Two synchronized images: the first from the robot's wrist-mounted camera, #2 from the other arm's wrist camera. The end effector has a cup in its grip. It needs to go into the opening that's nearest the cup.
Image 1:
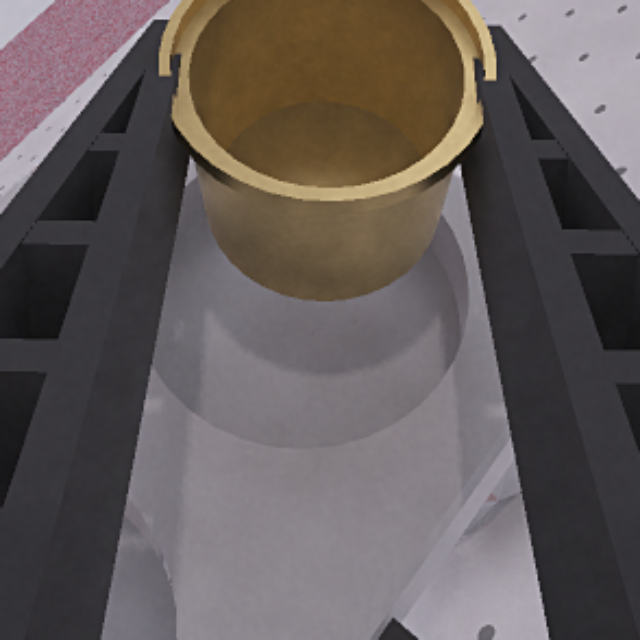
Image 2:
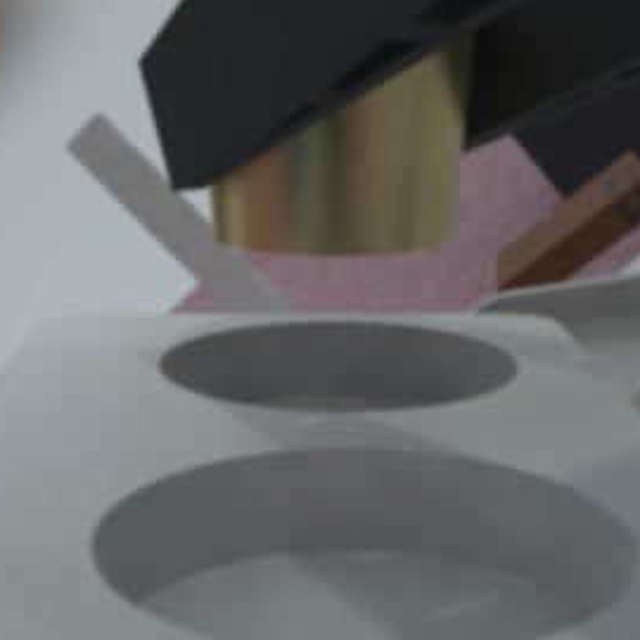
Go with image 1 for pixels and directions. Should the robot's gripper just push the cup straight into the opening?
Yes. It's lined up and straight, so guide it straight in.

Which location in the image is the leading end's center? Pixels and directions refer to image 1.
(322, 193)

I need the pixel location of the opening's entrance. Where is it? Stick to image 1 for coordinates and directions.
(301, 282)

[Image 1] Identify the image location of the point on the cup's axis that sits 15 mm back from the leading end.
(325, 105)

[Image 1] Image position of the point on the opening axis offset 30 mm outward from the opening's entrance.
(302, 116)

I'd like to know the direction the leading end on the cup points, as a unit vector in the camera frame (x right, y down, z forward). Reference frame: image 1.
[0.00, 0.66, 0.75]

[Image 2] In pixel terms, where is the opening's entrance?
(337, 360)

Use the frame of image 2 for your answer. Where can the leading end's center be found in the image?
(332, 236)

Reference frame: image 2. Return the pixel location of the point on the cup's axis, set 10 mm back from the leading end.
(333, 132)

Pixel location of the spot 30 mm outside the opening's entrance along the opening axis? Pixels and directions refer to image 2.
(342, 44)

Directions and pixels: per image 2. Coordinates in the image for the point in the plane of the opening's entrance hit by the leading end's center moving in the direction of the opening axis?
(330, 350)

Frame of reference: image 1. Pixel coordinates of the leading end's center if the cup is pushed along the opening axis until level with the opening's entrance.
(320, 252)
